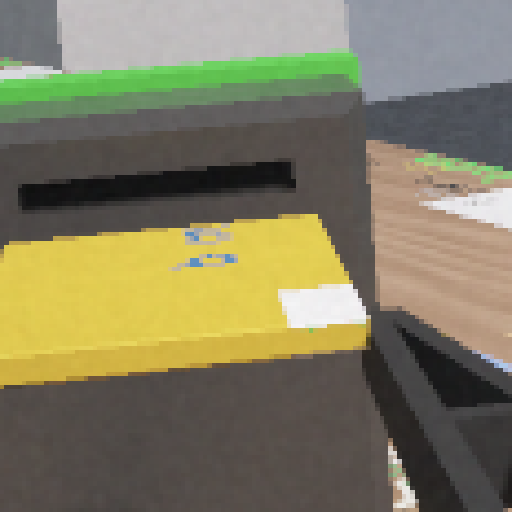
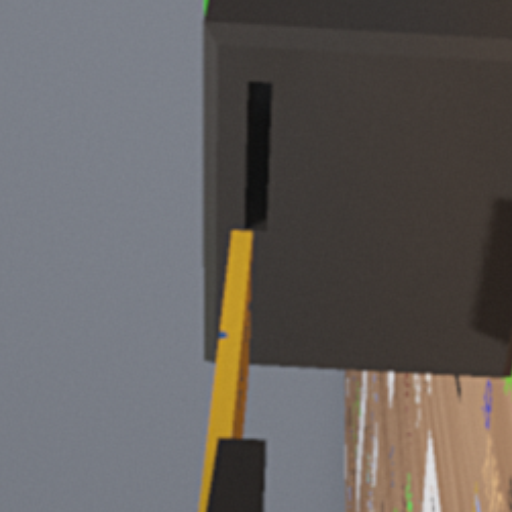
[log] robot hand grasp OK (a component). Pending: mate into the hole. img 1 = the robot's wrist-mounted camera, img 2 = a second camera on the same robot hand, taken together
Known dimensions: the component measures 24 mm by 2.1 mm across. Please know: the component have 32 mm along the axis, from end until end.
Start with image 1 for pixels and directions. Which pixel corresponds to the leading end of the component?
(163, 241)
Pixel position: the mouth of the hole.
(157, 188)
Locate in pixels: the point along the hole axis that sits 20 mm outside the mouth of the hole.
(164, 232)
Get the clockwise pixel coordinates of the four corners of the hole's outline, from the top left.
(16, 185), (292, 159), (295, 190), (19, 217)
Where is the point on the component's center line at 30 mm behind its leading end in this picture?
(172, 345)
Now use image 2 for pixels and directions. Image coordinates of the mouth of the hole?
(257, 159)
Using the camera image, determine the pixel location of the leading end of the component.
(240, 307)
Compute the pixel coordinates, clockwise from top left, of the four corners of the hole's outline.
(247, 81), (272, 82), (267, 231), (244, 230)
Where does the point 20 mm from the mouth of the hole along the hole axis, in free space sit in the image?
(243, 282)
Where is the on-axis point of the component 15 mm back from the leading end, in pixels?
(228, 428)
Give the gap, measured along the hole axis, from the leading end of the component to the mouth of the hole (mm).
24 mm
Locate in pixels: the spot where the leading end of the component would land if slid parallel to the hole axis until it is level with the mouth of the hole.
(257, 160)
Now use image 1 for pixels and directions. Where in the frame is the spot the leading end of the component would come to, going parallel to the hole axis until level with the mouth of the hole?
(156, 187)
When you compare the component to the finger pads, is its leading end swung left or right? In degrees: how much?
0.0°
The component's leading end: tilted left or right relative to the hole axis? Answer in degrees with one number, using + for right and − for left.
+0.6
